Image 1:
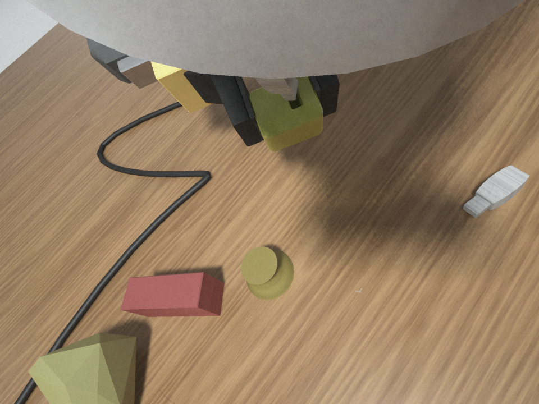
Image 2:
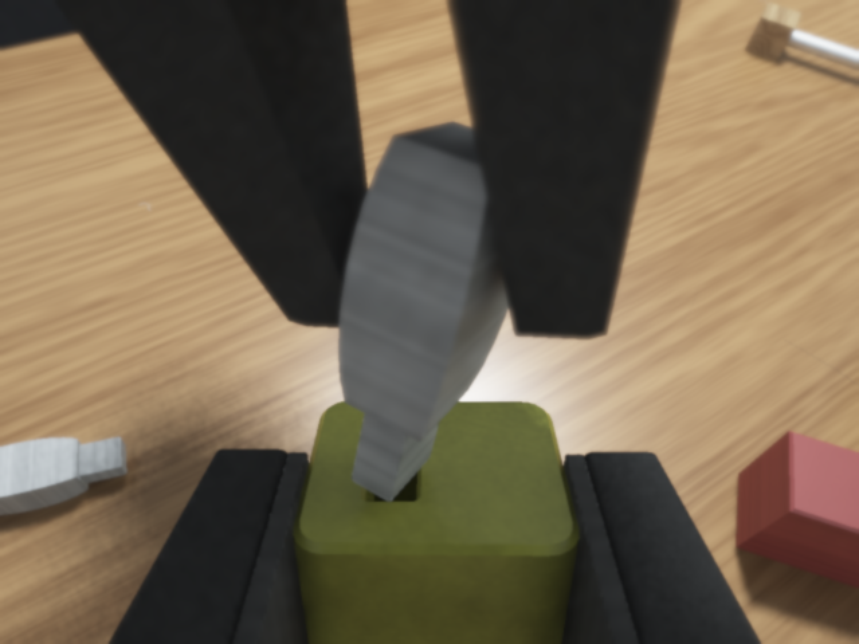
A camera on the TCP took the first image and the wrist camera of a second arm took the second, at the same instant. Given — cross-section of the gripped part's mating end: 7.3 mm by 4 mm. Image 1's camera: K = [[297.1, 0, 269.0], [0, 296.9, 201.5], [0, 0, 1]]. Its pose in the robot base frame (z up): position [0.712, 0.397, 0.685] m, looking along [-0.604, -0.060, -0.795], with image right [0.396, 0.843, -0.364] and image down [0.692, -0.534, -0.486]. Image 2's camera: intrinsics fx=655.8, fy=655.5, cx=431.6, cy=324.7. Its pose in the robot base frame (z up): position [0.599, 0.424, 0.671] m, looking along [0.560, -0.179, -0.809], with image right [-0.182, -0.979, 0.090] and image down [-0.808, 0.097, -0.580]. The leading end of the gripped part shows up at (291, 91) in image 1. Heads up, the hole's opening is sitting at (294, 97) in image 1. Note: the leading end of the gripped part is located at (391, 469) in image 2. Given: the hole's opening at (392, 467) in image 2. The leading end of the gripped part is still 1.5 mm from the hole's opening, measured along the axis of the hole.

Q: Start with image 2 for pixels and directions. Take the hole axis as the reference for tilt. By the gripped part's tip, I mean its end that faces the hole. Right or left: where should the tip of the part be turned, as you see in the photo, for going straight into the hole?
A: right

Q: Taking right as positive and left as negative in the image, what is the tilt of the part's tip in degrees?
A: -11.7°

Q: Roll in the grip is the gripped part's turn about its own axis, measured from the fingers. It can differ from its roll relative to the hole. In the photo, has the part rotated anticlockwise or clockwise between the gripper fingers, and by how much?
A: It has rotated 7.1° clockwise between the fingers.

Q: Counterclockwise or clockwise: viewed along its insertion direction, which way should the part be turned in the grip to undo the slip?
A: It should be turned counterclockwise in the grip.

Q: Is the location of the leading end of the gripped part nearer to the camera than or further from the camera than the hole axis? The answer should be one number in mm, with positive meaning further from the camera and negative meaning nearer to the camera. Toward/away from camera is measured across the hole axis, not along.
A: -1.9

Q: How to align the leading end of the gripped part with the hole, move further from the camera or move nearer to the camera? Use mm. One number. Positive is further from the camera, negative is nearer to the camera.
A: +1.9

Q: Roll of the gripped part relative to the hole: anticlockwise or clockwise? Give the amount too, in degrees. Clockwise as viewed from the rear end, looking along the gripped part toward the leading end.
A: clockwise, 27.7°

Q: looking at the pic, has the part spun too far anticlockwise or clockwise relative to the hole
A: clockwise

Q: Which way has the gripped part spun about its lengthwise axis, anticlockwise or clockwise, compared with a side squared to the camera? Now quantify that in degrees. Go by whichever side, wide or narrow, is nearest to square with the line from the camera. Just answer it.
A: clockwise, 21.9°

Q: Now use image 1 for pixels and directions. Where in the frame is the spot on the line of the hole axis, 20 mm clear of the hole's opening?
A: (288, 65)

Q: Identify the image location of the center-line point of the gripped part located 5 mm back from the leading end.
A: (287, 85)

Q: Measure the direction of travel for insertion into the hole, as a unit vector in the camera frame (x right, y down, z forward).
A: [0.16, 0.15, 0.98]

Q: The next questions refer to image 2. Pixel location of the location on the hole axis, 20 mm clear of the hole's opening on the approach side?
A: (386, 270)

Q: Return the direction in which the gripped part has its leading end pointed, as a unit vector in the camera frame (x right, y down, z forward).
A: [-0.21, 0.85, 0.49]

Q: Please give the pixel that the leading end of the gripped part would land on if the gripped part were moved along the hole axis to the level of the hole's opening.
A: (392, 482)

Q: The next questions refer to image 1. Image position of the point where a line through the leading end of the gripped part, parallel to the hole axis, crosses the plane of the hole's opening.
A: (292, 93)
